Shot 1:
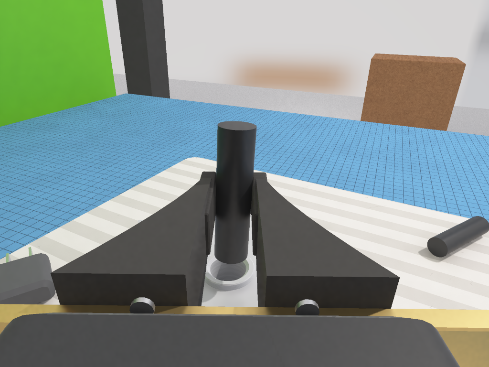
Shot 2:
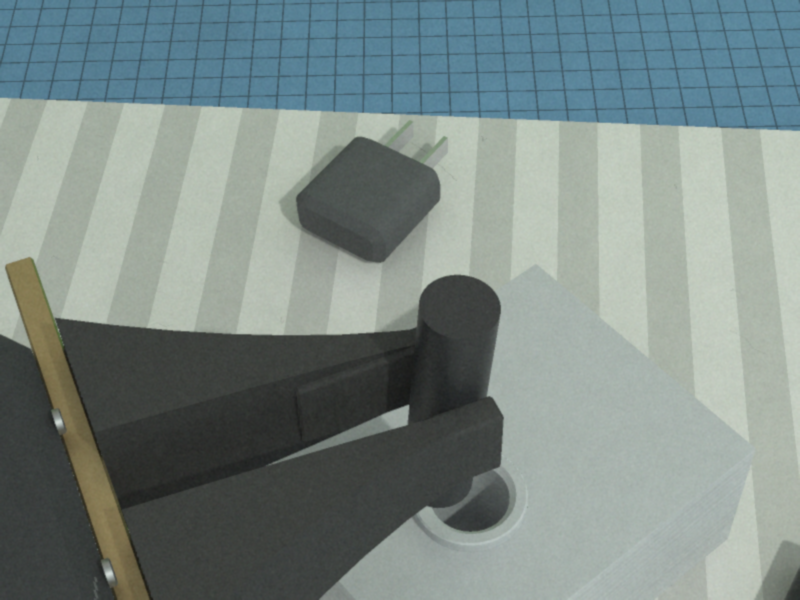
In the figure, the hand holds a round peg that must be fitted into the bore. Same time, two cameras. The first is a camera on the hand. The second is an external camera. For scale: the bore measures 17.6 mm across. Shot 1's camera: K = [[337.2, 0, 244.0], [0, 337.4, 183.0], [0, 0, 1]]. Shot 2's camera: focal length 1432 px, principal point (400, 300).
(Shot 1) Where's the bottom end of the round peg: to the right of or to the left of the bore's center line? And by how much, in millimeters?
Right, 1.3 mm
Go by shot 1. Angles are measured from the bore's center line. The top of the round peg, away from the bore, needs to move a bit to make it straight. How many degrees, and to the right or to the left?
2° to the left
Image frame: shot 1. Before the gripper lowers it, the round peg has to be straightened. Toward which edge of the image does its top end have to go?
Left
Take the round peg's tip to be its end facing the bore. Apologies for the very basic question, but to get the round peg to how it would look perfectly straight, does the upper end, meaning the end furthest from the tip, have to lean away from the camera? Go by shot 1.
No
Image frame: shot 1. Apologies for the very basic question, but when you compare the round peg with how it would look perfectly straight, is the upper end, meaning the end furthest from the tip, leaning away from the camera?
Yes
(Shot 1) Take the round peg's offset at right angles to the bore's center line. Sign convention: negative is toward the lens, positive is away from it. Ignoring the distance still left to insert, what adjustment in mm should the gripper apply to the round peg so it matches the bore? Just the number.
8.6
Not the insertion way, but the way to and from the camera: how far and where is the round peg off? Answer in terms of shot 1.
8.6 mm too close to the camera
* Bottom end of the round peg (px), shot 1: (231, 253)
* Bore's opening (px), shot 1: (228, 266)
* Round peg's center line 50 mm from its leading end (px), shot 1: (236, 144)
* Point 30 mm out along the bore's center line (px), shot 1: (227, 213)
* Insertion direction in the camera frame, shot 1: [-0.02, 0.90, 0.44]
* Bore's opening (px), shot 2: (469, 493)
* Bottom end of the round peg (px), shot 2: (437, 477)
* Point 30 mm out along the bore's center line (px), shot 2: (472, 414)
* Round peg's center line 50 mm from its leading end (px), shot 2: (456, 332)
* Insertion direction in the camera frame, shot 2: [0.02, 0.64, 0.77]
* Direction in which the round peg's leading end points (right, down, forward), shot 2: [-0.05, 0.63, 0.78]
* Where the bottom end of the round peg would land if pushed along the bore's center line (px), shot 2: (437, 513)
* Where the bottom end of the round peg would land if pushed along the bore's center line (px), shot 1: (231, 278)
